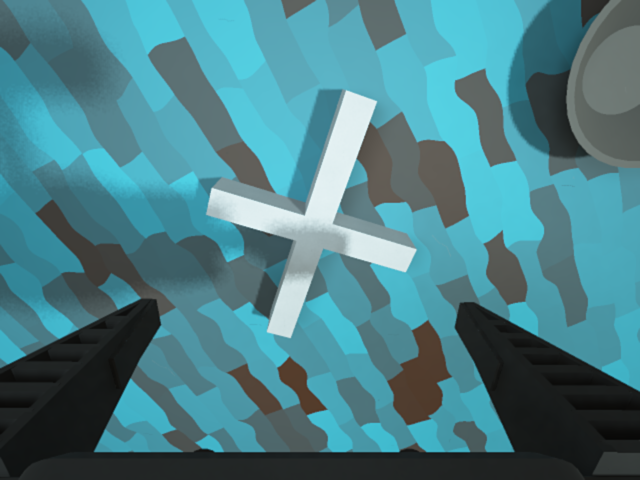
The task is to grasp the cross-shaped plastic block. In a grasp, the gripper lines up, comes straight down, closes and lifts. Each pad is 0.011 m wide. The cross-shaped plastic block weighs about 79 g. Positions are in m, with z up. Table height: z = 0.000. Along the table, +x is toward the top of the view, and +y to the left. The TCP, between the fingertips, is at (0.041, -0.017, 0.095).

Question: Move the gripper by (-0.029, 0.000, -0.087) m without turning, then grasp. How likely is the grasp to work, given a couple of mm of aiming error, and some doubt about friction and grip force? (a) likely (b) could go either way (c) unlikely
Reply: b
